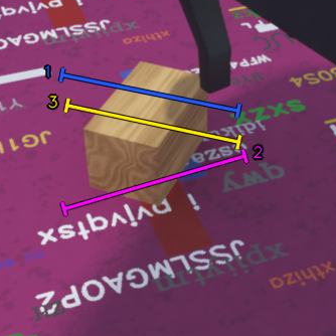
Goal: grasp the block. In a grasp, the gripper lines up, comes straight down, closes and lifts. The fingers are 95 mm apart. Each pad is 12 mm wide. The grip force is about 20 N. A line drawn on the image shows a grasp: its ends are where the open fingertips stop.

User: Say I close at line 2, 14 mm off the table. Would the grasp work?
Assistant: No
